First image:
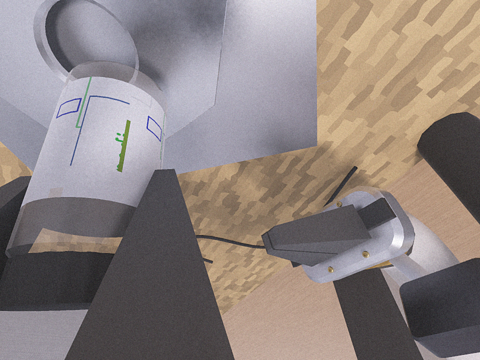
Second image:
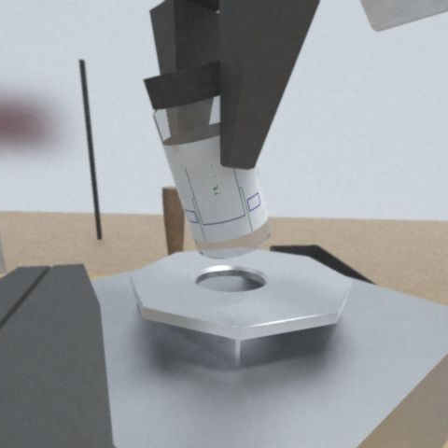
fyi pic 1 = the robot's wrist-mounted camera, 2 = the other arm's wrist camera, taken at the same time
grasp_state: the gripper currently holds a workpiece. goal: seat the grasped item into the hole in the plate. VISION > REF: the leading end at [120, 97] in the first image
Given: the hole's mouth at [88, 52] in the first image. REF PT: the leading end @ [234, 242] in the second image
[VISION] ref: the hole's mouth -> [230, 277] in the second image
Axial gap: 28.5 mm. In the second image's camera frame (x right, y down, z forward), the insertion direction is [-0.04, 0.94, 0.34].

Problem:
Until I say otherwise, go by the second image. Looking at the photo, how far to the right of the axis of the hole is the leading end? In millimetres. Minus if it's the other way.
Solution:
1.8

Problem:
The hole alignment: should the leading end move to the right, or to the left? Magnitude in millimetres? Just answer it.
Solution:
left, 1.8 mm

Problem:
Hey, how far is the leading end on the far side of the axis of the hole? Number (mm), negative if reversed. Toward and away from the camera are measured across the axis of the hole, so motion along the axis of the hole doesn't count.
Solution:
-22.5

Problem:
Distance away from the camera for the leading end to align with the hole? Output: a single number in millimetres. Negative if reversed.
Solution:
22.5

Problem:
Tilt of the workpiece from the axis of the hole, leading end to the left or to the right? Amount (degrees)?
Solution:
right, 15°

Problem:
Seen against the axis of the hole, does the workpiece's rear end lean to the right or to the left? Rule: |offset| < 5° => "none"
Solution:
left

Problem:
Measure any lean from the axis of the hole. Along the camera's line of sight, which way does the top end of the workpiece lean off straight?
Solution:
Toward the camera

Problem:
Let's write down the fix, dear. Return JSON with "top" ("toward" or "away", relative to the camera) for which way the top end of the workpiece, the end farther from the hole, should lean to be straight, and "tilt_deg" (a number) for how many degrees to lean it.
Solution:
{"top": "away", "tilt_deg": 10}
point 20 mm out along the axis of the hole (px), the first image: [71, 67]
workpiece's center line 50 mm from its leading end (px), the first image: [99, 201]
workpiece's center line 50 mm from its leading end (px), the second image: [208, 147]
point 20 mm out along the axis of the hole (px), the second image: [231, 246]
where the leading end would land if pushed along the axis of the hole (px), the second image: [233, 291]
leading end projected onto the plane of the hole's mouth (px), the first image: [136, 72]

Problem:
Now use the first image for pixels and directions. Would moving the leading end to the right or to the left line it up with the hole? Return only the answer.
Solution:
left

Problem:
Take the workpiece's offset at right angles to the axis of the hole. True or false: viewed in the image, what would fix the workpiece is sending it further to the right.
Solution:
False
